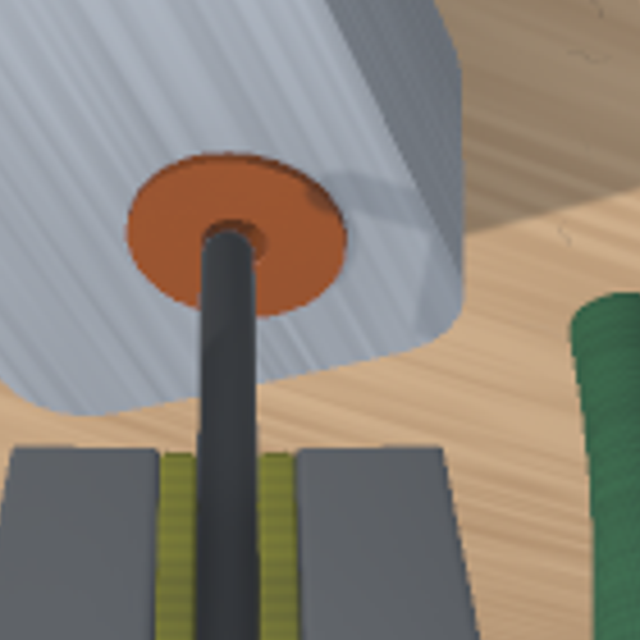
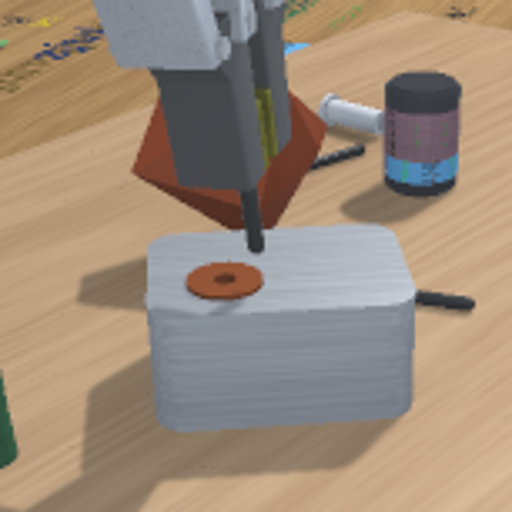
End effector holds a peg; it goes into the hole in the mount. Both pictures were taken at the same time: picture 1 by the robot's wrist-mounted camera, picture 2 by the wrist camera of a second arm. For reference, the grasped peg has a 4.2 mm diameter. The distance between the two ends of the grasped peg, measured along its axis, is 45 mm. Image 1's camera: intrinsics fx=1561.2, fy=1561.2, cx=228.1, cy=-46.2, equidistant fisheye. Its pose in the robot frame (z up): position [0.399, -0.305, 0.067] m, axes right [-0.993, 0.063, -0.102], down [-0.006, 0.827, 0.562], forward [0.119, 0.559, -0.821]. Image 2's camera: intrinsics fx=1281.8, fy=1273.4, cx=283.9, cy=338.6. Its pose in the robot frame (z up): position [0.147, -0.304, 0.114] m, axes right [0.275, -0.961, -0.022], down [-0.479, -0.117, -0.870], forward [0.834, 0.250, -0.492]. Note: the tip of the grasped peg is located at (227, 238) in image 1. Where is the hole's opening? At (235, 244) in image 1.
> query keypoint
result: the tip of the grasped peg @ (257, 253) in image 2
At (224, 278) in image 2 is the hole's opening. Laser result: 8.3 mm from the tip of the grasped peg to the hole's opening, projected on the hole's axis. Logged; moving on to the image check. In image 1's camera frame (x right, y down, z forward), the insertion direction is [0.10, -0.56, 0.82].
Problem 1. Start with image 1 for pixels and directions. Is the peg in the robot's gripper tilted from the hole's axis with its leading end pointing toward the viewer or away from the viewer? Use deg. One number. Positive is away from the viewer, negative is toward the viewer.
-3
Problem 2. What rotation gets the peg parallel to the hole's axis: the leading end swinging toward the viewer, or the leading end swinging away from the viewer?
Away
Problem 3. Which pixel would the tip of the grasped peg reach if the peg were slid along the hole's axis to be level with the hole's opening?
(237, 168)
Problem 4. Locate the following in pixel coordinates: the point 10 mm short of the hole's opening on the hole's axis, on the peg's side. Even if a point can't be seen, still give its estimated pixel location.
(223, 329)
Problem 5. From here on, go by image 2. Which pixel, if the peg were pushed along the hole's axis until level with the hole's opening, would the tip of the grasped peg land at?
(258, 283)
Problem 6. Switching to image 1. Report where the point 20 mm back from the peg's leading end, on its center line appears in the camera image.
(227, 447)
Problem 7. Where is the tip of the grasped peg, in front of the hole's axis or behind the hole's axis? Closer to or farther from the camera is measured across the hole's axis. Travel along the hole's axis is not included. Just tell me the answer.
In front
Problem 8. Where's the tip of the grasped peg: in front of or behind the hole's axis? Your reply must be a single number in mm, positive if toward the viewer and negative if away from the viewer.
8.9
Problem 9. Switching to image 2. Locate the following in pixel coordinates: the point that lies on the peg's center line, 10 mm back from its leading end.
(252, 217)
